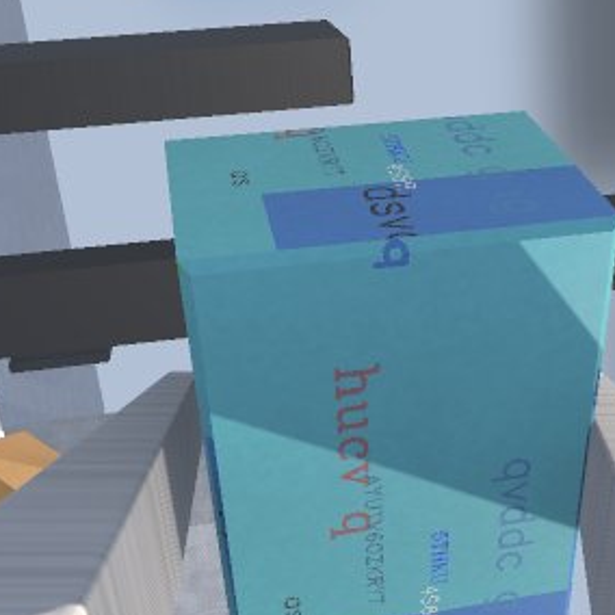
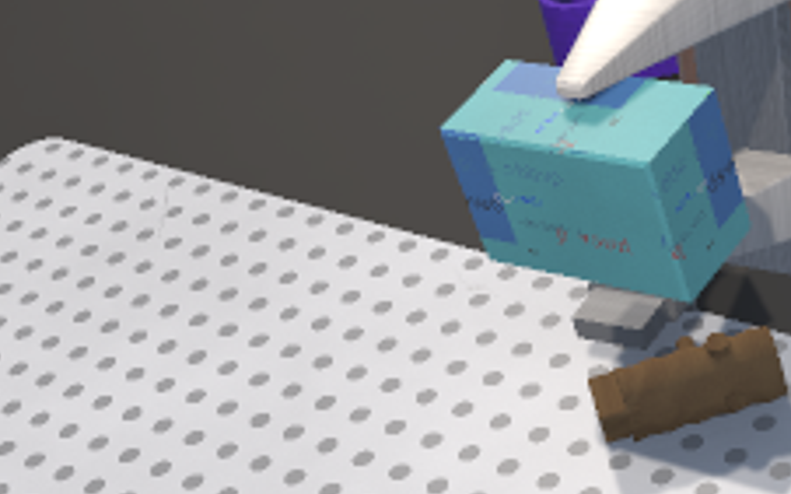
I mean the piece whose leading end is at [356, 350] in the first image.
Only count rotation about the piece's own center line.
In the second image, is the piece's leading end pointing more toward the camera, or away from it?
toward

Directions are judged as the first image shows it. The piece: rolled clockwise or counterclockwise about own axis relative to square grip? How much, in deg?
0°
